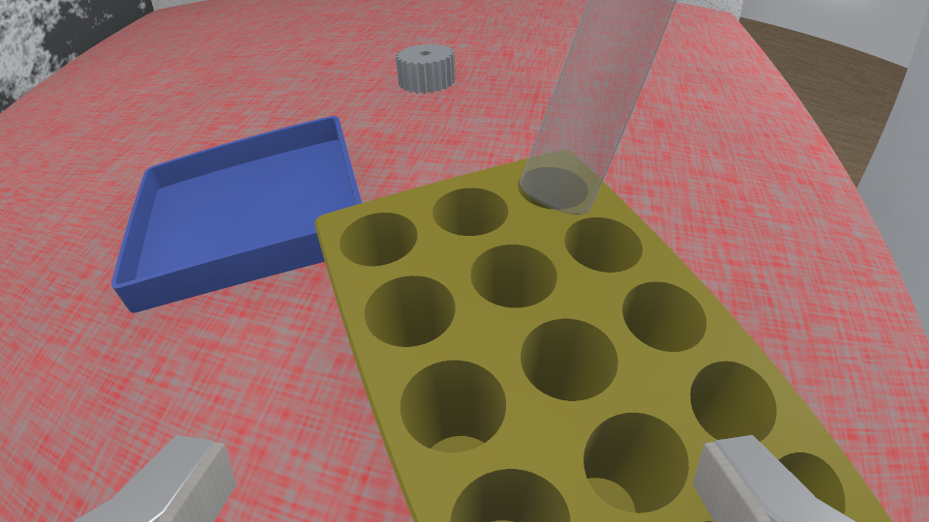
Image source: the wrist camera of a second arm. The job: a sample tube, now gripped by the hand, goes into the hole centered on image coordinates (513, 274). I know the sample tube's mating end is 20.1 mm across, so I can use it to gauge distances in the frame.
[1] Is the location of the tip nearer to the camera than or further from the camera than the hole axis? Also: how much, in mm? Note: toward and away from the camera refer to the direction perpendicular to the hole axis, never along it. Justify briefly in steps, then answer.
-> Tip at [553, 197], hole at [513, 274]
Gap along the axis ≈ 17.7 mm
Pushed straight in, it lands at [548, 246]
Its miss has a component of 31.2 px further from the camera
Scale that way ≈ 2.51 px/mm
Offset = 31.2 / 2.51 = 12.4 mm
Answer: Further, 12.4 mm

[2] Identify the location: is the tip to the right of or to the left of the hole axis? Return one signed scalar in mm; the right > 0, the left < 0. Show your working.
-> Tip at [553, 197], hole at [513, 274]
Gap along the axis ≈ 17.7 mm
Pushed straight in, it lands at [548, 246]
Its miss has a component of 31.6 px to the right
Scale that way ≈ 3.55 px/mm
Offset = 31.6 / 3.55 = 8.9 mm
Answer: 8.9

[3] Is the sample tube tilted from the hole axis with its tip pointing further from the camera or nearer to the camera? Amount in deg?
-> Nearer, 19 degrees

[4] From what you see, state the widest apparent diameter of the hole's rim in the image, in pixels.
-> 87 px

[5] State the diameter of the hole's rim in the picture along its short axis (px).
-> 63 px

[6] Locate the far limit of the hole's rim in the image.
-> [517, 244]

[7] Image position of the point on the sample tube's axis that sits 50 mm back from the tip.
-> [624, 20]

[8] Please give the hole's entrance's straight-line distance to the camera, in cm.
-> 13.4 cm

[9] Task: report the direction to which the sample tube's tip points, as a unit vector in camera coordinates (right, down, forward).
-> [-0.30, 0.83, 0.47]

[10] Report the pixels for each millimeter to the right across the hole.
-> 3.7

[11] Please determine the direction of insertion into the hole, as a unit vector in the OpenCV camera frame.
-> [0.03, 0.70, 0.71]

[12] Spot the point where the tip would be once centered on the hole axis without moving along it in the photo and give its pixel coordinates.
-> [516, 225]
